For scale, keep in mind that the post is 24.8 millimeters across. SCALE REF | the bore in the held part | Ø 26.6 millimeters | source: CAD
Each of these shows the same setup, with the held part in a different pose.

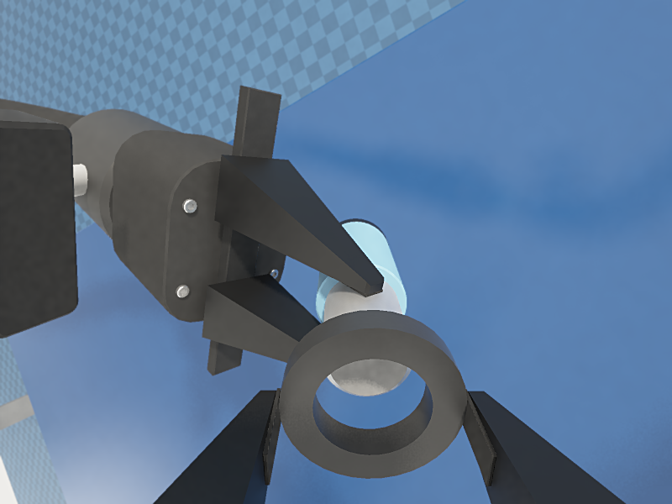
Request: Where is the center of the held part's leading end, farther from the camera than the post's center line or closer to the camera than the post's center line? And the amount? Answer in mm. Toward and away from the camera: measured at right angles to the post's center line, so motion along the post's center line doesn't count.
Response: 0 mm
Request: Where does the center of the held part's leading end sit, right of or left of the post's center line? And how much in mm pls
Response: 0 mm
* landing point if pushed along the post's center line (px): x=367, y=363
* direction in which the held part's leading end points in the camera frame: [0.01, -0.35, 0.94]

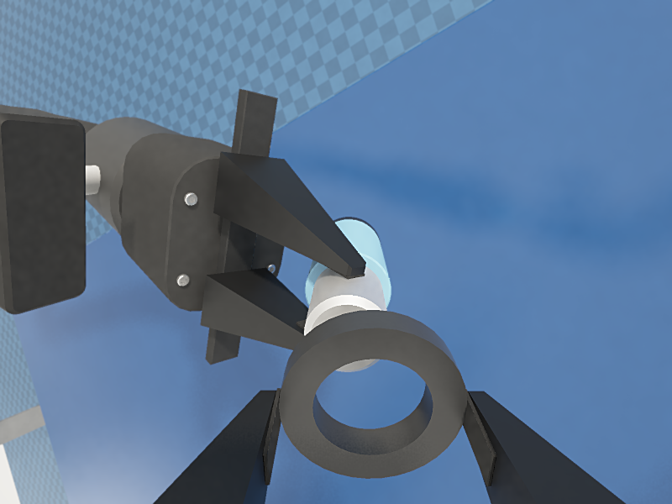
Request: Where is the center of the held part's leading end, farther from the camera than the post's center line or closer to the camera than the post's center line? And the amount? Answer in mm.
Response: 3 mm farther
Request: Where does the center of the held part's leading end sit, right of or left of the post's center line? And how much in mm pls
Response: 5 mm right
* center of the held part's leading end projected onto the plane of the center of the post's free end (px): x=367, y=347
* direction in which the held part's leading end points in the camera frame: [0.01, -0.35, 0.94]

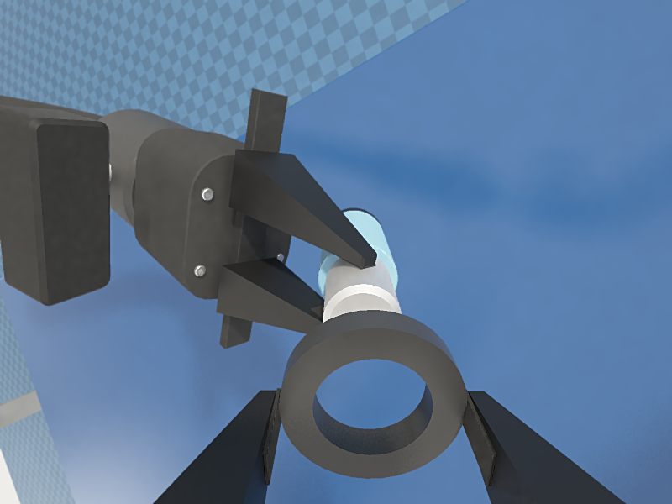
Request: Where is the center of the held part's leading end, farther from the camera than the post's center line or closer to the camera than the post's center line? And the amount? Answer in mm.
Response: 0 mm
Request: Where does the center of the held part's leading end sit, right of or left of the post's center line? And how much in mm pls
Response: 0 mm
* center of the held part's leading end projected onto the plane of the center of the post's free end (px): x=362, y=323
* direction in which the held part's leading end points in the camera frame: [0.01, -0.35, 0.94]

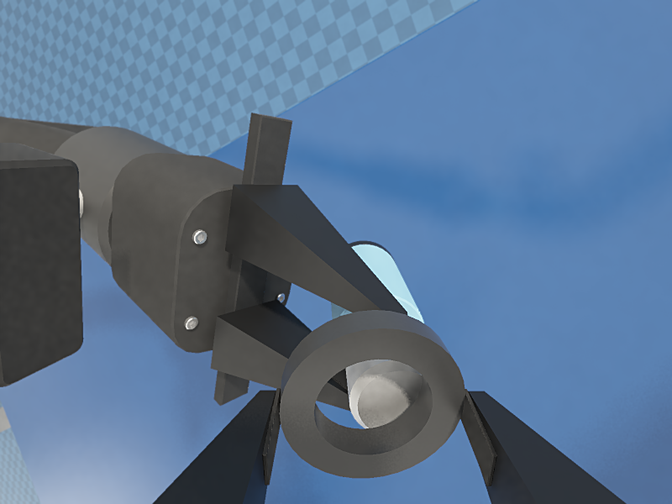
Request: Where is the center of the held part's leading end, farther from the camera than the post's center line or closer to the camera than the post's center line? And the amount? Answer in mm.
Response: 10 mm closer
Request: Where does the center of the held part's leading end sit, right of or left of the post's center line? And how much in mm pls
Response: 6 mm left
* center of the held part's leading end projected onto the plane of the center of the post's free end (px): x=366, y=377
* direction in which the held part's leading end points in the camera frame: [-0.10, -0.35, 0.93]
